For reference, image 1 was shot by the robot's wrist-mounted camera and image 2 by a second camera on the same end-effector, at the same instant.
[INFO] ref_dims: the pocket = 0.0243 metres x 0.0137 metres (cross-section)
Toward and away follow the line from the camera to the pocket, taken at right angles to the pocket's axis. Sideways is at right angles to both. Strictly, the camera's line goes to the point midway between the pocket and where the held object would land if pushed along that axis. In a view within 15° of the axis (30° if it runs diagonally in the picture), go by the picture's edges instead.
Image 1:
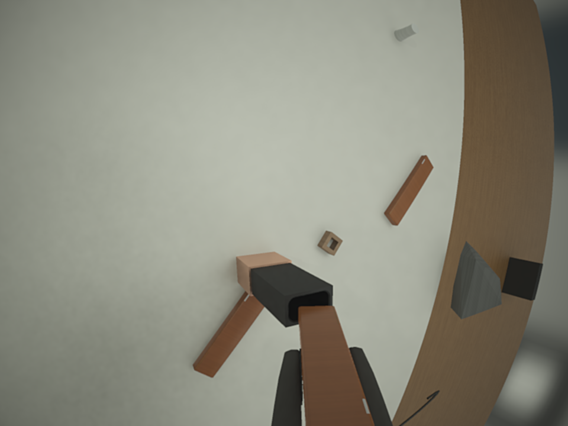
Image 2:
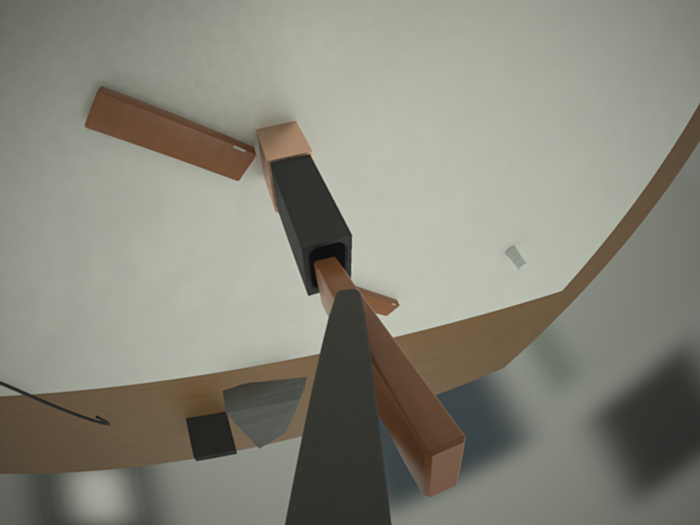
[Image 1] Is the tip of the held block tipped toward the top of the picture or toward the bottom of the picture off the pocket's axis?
Up
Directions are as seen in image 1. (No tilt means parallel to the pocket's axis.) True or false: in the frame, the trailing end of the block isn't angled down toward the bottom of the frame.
False
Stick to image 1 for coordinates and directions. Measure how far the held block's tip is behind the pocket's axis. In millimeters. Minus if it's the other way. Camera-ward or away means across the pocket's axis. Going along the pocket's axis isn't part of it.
+2.1
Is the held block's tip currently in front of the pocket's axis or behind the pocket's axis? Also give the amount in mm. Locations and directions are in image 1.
Behind, 2.1 mm
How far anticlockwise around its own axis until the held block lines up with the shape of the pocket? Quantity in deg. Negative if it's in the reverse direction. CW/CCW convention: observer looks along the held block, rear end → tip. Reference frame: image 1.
+1
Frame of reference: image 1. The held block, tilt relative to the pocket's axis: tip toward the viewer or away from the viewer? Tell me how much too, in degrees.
Away, 19°
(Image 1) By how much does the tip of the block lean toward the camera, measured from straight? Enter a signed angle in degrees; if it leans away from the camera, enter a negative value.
-19°
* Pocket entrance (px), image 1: [309, 306]
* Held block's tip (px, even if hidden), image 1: [316, 312]
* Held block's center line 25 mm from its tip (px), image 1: [321, 337]
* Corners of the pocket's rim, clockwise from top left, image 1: [288, 299], [329, 290], [329, 312], [289, 322]
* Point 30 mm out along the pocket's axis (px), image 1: [342, 329]
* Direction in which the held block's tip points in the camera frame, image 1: [0.00, -0.13, 0.99]
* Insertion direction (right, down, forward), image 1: [-0.43, -0.09, 0.90]
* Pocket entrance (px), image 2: [328, 267]
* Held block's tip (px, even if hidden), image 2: [328, 280]
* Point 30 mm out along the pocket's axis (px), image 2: [357, 335]
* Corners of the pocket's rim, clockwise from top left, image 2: [308, 251], [346, 241], [345, 281], [313, 291]
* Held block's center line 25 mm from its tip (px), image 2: [349, 316]
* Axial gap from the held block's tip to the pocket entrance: 4.9 mm
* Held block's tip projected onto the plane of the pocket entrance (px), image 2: [323, 270]
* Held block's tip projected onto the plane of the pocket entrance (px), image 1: [311, 309]
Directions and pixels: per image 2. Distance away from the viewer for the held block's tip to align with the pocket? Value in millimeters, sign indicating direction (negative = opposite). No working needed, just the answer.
-0.7
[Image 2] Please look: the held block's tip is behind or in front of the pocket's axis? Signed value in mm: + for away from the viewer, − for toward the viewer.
+0.7
